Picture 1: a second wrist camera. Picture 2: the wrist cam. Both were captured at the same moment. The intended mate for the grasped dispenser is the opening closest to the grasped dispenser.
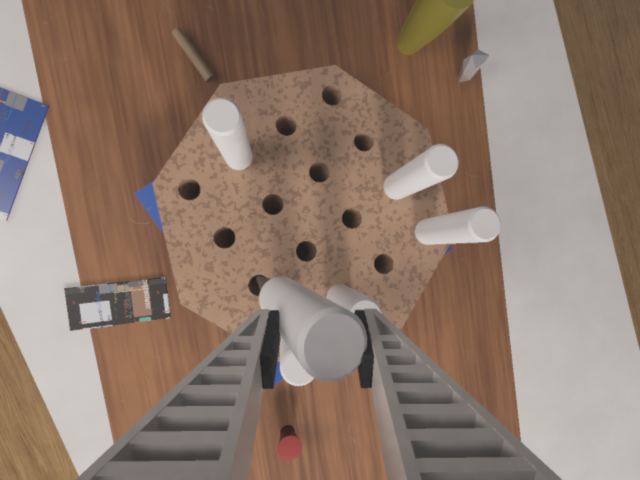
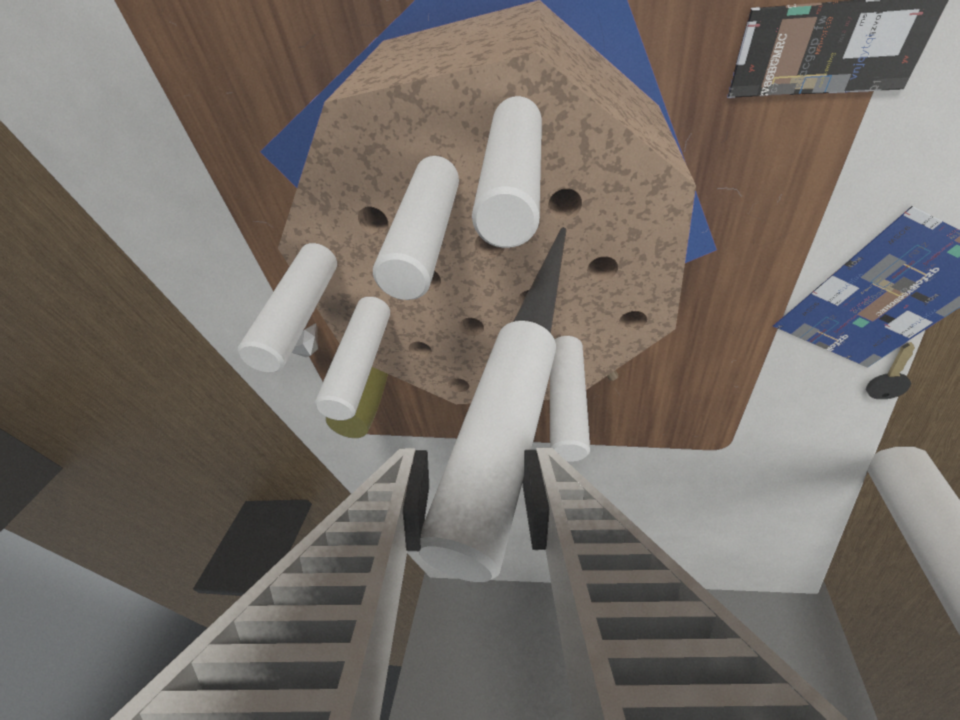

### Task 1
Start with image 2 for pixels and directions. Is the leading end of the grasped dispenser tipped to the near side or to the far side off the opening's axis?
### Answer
Far side
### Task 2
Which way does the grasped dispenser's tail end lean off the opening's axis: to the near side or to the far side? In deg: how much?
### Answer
Near side, 4 deg
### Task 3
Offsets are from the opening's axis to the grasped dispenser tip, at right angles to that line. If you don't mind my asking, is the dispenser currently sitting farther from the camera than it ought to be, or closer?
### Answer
farther
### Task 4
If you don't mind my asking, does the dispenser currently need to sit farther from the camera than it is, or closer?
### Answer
closer
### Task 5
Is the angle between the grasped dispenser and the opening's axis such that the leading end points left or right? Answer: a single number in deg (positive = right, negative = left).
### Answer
10
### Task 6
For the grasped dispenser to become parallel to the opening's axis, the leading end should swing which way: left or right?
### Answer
Left
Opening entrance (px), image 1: (259, 285)
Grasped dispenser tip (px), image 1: (258, 278)
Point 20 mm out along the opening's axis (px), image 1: (256, 289)
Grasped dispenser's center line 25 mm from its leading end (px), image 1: (266, 285)
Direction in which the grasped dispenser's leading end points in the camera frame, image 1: [-0.31, -0.01, 0.95]
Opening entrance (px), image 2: (564, 204)
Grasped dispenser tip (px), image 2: (563, 230)
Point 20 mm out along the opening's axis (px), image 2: (566, 238)
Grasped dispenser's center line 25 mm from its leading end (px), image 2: (549, 273)
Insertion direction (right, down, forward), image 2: [0.10, -0.74, 0.66]
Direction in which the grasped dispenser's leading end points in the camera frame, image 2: [0.29, -0.69, 0.67]
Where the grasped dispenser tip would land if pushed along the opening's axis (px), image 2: (562, 216)
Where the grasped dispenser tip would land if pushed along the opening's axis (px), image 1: (259, 276)
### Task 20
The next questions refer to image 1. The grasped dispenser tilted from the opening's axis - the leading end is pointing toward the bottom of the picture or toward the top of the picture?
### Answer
Up
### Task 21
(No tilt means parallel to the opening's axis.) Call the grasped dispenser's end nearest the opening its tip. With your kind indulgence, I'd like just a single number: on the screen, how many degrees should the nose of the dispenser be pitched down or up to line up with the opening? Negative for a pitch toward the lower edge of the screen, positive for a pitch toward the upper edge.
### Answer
-2°
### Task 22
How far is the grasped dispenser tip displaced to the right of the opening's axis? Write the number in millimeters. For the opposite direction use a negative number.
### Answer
0
